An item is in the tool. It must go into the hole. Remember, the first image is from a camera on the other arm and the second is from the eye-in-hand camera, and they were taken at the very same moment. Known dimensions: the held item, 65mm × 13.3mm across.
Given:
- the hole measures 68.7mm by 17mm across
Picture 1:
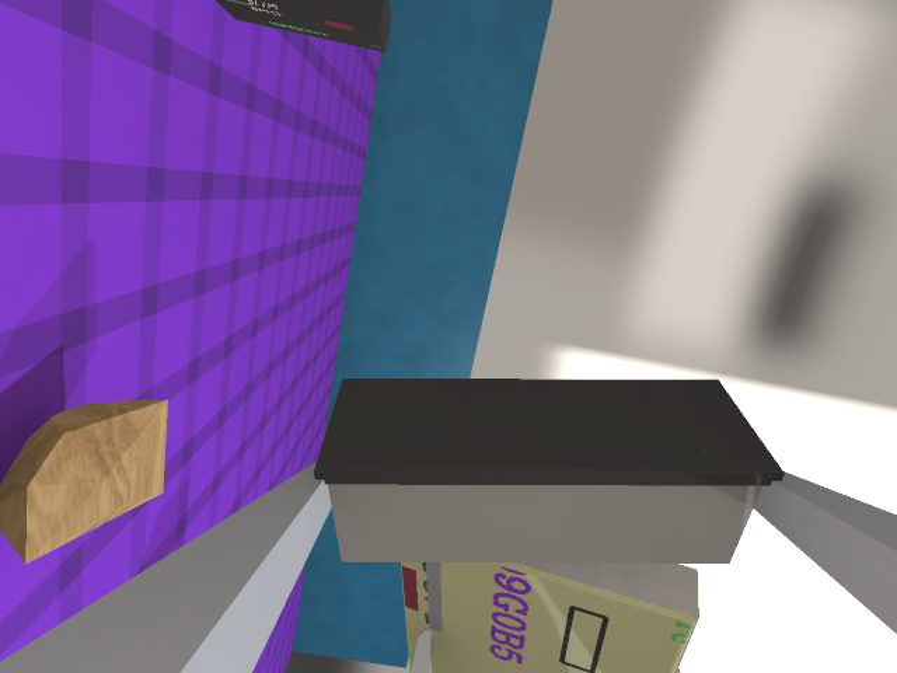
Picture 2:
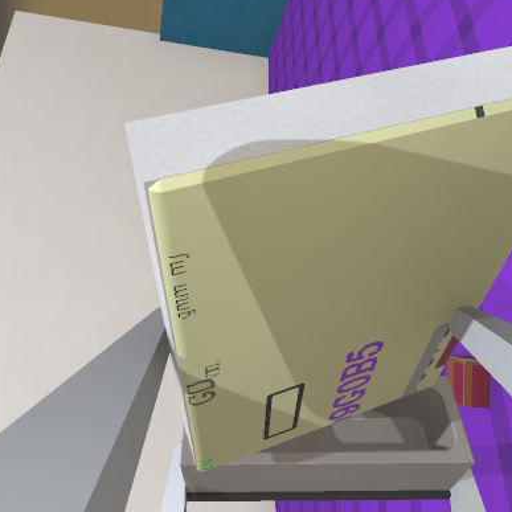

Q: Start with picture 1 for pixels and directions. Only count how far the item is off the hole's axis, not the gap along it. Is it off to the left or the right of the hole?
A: right
